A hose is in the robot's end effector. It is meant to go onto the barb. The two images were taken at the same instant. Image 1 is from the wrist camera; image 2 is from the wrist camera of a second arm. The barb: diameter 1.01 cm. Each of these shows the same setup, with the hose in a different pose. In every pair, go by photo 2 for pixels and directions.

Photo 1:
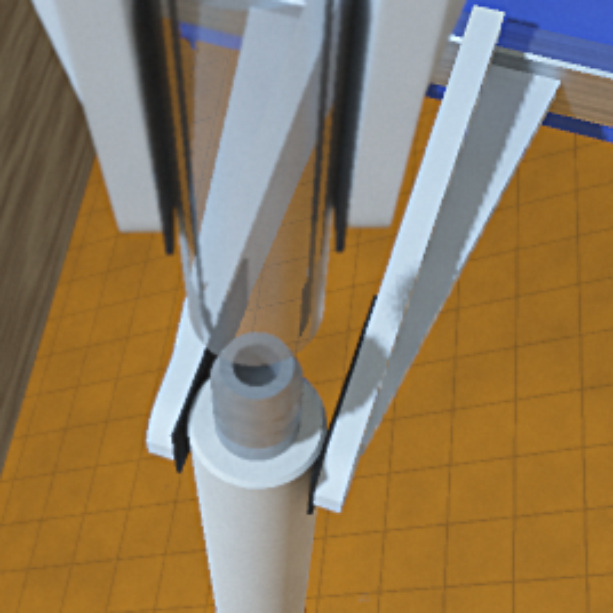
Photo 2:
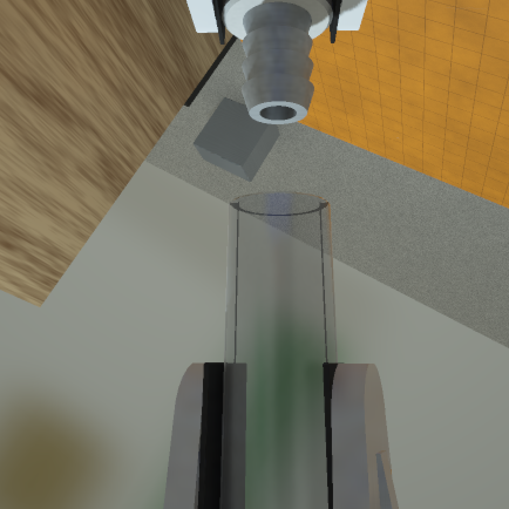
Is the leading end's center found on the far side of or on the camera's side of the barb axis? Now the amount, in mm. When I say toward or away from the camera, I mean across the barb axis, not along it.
0 mm

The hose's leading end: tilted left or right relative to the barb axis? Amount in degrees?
0 degrees

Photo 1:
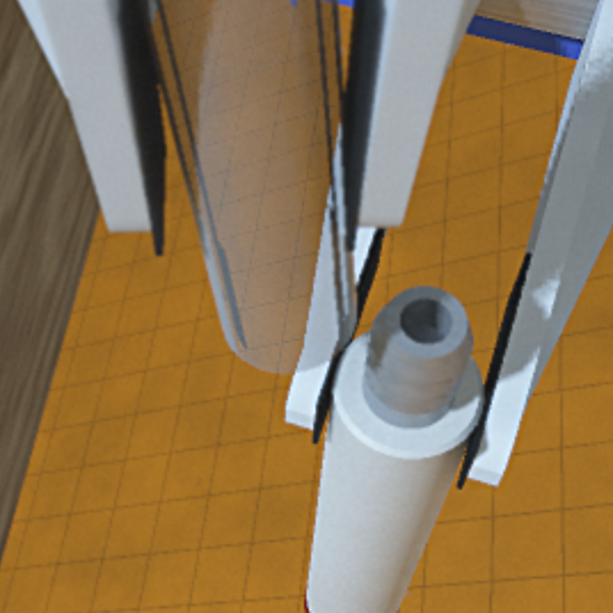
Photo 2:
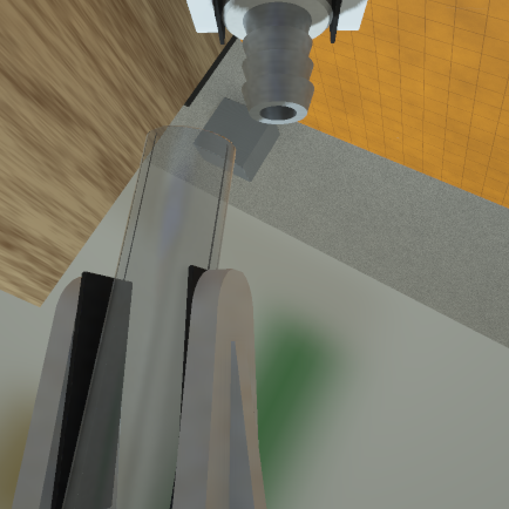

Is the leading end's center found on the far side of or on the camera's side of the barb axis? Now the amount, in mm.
6 mm to the far side

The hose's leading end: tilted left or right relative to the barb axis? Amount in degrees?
7 degrees right

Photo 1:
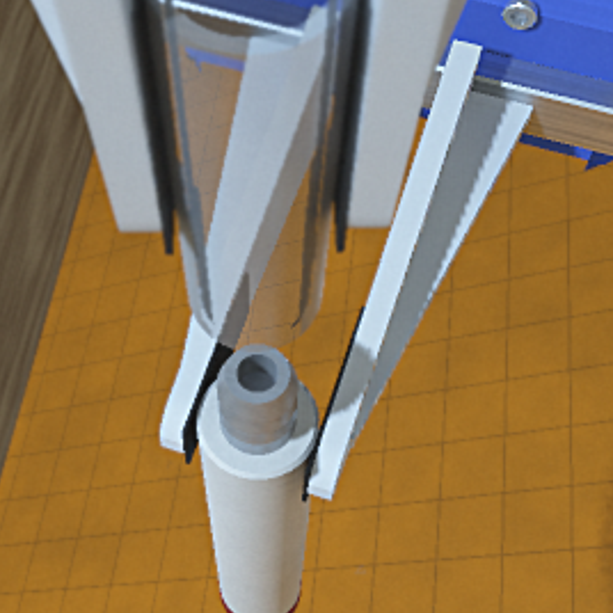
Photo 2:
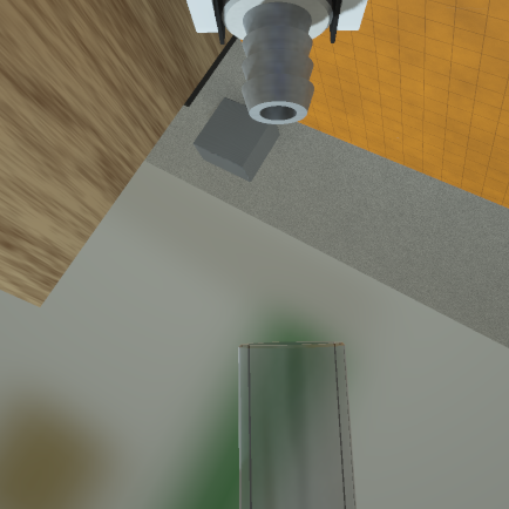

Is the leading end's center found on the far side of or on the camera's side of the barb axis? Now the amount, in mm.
4 mm to the far side

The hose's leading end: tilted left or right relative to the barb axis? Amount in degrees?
1 degree left
